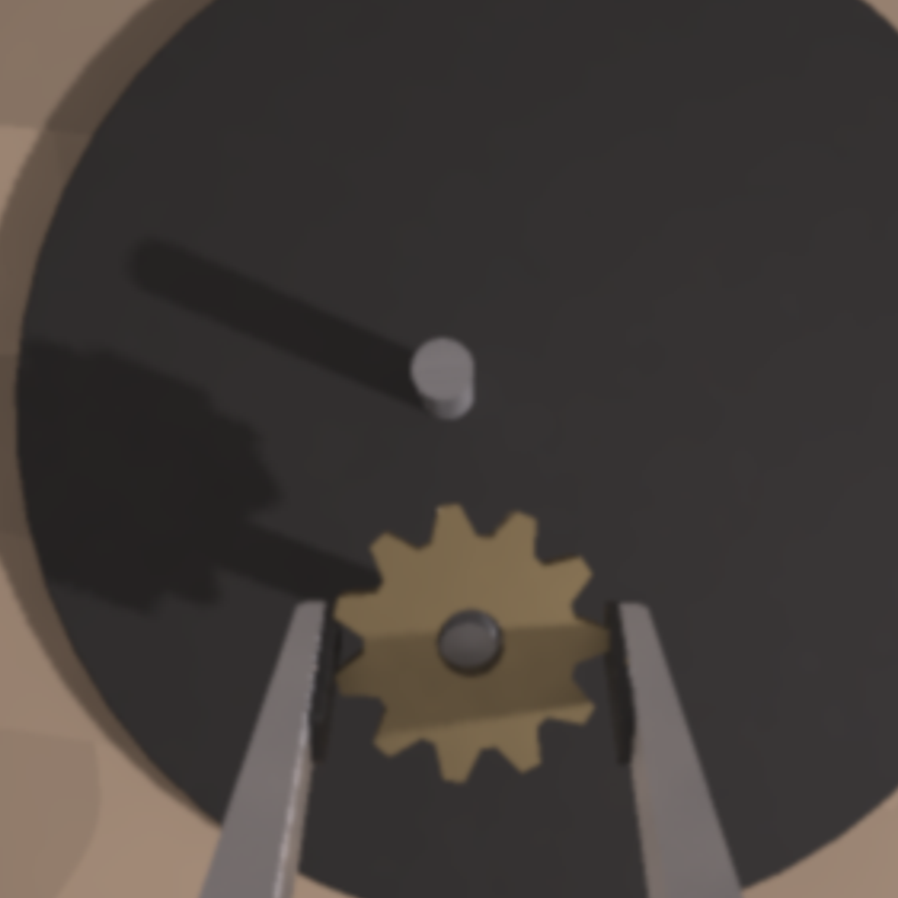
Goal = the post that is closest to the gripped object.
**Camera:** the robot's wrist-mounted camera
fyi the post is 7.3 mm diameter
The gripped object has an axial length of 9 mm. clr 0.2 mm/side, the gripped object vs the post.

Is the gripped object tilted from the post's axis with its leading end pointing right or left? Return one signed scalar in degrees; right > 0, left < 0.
-2
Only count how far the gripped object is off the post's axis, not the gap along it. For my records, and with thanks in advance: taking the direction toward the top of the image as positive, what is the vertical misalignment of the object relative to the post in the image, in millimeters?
+2.6 mm
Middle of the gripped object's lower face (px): (467, 634)
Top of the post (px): (468, 654)
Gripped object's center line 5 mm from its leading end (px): (469, 638)
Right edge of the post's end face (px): (498, 654)
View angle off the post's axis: 6 deg
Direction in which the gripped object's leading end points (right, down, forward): [-0.03, -0.02, 1.00]
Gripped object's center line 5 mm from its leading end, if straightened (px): (467, 637)
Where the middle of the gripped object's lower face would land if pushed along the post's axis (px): (467, 632)
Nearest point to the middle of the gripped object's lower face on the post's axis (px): (468, 655)
